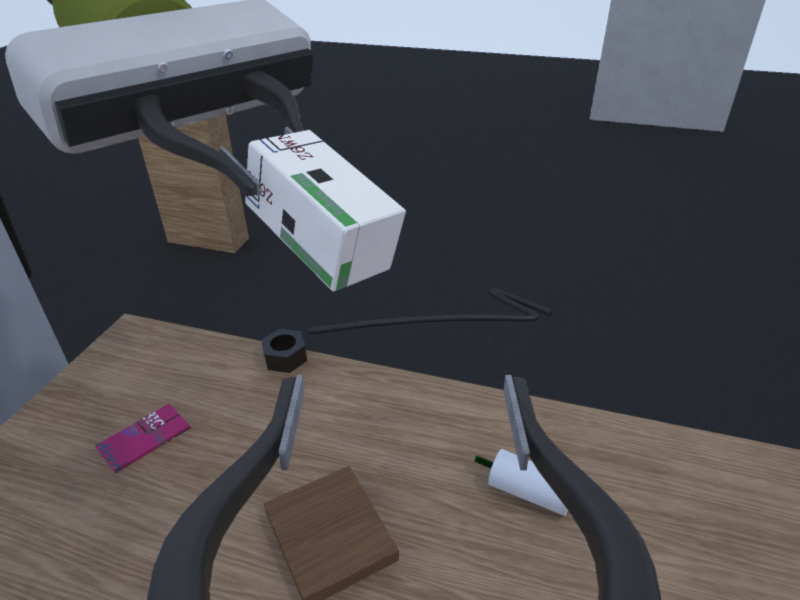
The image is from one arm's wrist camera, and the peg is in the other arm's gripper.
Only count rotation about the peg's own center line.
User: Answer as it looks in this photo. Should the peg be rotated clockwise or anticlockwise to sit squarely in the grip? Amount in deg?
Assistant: 5° anticlockwise

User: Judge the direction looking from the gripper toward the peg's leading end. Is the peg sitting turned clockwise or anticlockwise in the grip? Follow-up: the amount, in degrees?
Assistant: 5° anticlockwise

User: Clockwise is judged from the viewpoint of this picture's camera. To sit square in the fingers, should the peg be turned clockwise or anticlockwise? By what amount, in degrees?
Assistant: 5° anticlockwise

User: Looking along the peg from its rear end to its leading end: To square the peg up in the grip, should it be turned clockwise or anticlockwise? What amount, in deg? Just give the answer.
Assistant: 5° clockwise
